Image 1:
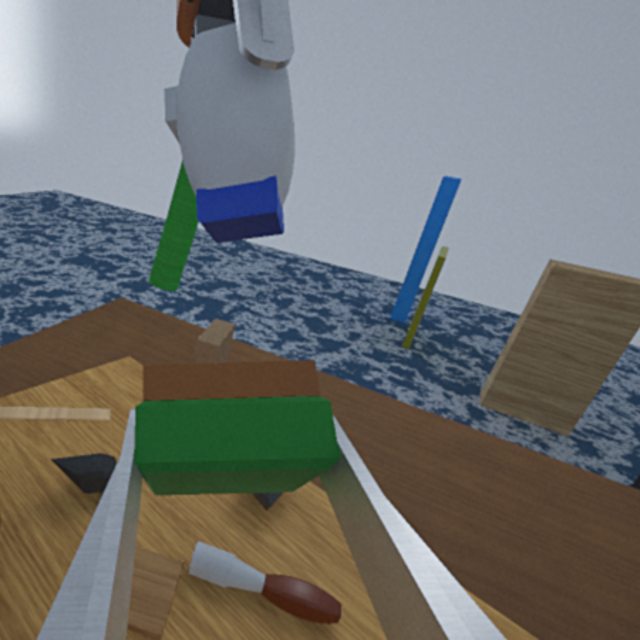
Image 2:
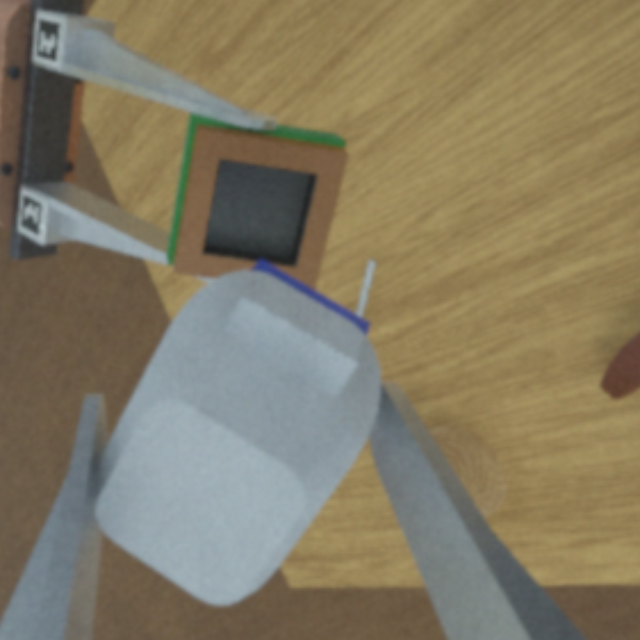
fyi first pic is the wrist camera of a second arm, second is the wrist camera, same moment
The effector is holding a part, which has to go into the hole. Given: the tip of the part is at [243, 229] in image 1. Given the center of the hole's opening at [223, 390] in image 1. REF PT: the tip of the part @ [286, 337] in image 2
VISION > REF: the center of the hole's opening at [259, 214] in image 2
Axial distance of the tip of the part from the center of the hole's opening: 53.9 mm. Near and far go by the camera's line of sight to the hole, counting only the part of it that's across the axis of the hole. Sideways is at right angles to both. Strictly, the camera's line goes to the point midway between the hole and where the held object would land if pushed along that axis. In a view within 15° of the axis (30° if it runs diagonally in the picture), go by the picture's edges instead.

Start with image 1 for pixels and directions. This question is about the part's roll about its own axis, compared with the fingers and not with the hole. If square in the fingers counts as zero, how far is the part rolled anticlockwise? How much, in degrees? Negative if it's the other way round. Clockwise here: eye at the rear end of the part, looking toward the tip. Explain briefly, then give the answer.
Across its tip, its midline runs from [208, 233] to [279, 224]
Square in the fingers, that would run from [208, 228] to [277, 229]
So it's rolled about 29° clockwise
Final answer: -29

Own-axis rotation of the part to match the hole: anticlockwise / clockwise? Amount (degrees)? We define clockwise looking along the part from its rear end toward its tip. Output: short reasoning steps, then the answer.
Across its tip, its midline runs from [208, 233] to [279, 224]
Matched to the hole, that would run from [207, 230] to [279, 227]
So it's rolled about 17° clockwise
Final answer: Anticlockwise, 17°

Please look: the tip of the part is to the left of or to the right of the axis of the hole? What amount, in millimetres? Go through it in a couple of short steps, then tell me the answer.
Tip at [243, 229], hole at [223, 390]
Gap along the axis ≈ 53.9 mm
Pushed straight in, it lands at [260, 390]
Its miss has a component of 37.1 px to the right
Scale that way ≈ 3.78 px/mm
Offset = 37.1 / 3.78 = 9.8 mm
Final answer: Right, 9.8 mm

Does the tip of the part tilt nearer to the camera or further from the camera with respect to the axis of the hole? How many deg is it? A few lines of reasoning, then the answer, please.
Tip at [243, 229]
50 mm back along its center line: [235, 79]
If it were straight, that would be at [232, 119]
The difference has a component of 45.5 px nearer to the camera
At about 2.58 px/mm, that's 45.5 / 2.58 = 17.6 mm
Its rear end leans asin(17.6 / 50) = 21° that way, so its tip points further from the camera
Final answer: Further, 21°

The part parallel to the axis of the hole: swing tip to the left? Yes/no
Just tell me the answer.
No

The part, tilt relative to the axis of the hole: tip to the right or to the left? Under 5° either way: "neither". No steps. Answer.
neither
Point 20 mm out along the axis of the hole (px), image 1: [218, 324]
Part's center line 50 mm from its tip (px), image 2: [217, 463]
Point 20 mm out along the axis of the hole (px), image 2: [270, 238]
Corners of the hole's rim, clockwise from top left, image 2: [220, 160], [316, 175], [295, 266], [203, 253]
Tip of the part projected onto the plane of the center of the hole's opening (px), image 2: [252, 250]

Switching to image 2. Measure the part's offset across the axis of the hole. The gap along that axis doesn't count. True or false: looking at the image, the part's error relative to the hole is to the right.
False

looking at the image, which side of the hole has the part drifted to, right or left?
left
